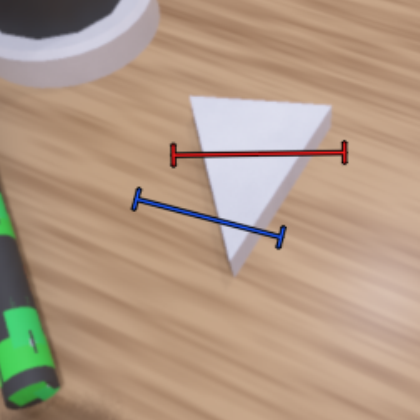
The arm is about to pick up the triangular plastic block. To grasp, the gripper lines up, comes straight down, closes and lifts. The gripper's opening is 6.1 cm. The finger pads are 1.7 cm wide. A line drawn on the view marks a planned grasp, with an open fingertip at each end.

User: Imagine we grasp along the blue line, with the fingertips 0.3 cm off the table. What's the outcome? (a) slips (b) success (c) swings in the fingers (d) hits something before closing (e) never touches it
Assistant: b
